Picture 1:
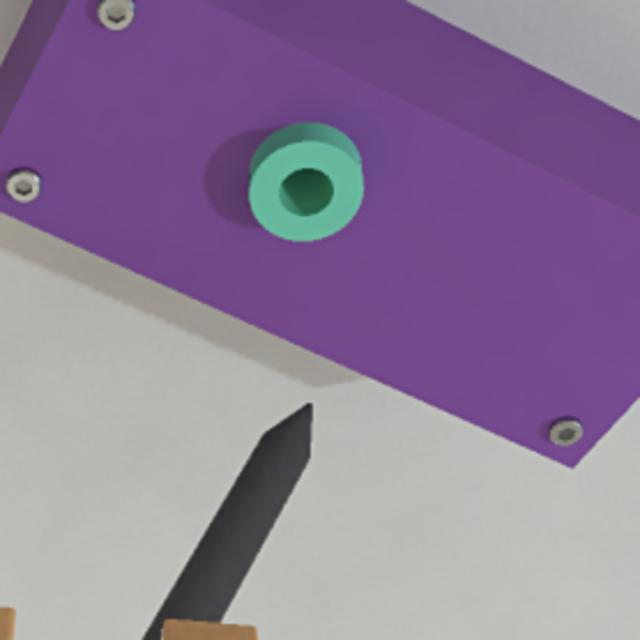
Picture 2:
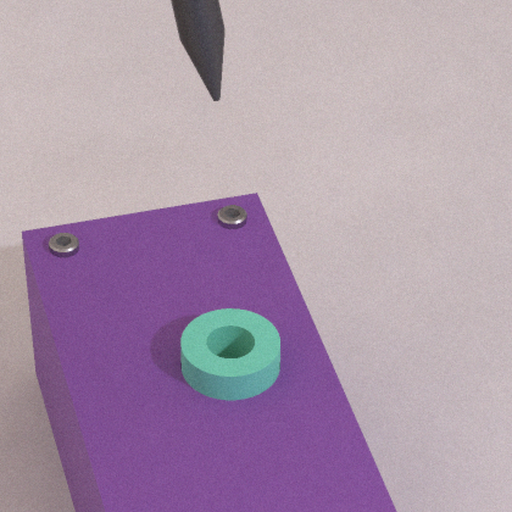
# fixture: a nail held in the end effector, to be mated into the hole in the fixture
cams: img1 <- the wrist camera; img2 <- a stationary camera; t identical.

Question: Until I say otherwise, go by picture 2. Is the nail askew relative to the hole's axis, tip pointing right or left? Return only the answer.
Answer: Right
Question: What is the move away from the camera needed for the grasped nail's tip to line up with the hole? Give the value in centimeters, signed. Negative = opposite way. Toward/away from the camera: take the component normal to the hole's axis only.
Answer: +0.03
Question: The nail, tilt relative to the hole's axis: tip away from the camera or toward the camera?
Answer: Toward
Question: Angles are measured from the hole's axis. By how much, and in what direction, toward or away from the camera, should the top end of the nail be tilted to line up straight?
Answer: 17° toward the camera
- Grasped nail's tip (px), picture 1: (309, 405)
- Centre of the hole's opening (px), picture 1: (306, 192)
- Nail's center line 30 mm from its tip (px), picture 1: (214, 572)
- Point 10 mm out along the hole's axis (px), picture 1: (309, 236)
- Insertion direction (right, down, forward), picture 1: [0.09, -0.71, 0.70]
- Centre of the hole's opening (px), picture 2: (230, 342)
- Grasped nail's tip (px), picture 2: (216, 100)
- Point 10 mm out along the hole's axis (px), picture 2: (230, 288)
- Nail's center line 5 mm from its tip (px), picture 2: (208, 62)
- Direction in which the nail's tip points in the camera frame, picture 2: [0.18, 0.85, 0.49]
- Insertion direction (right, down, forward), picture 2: [-0.03, 0.70, 0.72]
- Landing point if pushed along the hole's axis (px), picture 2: (218, 343)
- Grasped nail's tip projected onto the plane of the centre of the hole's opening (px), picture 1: (297, 202)
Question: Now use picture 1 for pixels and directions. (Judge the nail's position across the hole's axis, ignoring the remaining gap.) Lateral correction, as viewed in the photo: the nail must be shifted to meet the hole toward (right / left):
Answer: Right
